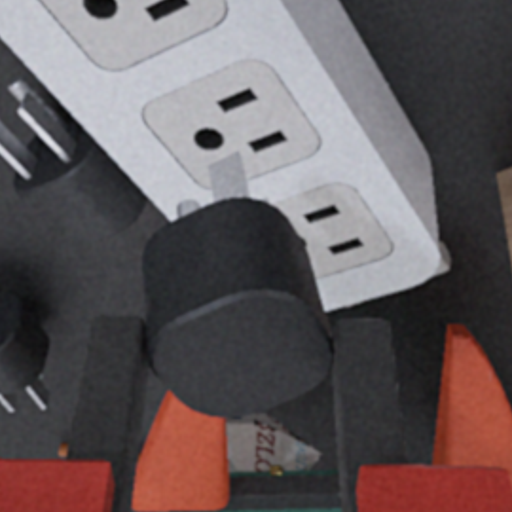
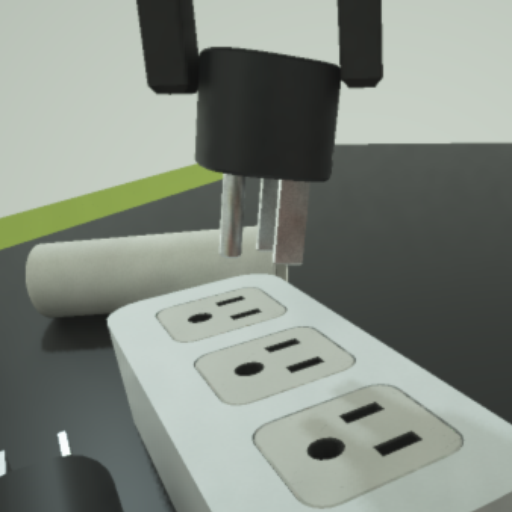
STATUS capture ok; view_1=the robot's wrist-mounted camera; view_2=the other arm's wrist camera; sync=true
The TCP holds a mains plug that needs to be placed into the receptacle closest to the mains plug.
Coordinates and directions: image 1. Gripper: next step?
Tilt the mains plug's tail end 11° left and 8° away from the camera, pivoting on its tip. Twist it 5° counterclockwise, as seen from its tail end. Move the mains plug 1.6 mm right and 4.5 mm away from the camera. Then slide it straight in.
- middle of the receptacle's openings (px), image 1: [231, 129]
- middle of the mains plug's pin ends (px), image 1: [215, 194]
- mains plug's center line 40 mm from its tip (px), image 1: [243, 355]
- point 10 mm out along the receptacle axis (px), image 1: [227, 162]
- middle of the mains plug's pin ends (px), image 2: [256, 256]
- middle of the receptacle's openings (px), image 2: [273, 361]
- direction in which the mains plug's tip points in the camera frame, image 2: [-0.12, 0.95, 0.29]
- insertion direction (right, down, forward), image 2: [0.09, 0.91, 0.39]
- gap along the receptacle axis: 23.8 mm
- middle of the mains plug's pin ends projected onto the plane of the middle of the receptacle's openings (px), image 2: [271, 352]
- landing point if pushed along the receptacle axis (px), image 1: [226, 112]

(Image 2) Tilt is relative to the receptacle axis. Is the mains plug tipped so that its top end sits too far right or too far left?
right

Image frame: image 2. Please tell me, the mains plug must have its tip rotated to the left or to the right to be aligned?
To the right.

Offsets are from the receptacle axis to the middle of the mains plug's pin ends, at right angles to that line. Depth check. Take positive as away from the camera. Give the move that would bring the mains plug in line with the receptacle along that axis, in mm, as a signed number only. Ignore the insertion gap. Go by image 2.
-4.8

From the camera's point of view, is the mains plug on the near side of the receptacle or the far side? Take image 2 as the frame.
The far side.

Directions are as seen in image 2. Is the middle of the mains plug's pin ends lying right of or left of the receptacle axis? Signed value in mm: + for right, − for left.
-0.1

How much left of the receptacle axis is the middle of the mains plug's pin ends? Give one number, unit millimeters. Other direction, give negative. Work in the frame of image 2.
+0.1
